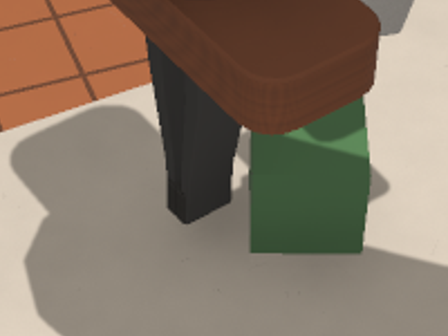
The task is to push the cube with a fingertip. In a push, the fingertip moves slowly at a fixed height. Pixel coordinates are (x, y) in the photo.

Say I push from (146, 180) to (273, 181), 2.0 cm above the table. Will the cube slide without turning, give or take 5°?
Yes.
